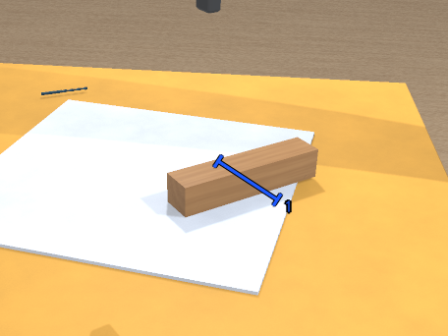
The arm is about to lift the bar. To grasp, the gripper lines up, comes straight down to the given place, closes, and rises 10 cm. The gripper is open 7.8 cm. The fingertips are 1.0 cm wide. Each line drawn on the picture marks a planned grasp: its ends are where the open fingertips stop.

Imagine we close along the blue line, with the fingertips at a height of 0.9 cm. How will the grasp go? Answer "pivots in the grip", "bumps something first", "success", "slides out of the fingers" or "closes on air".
success
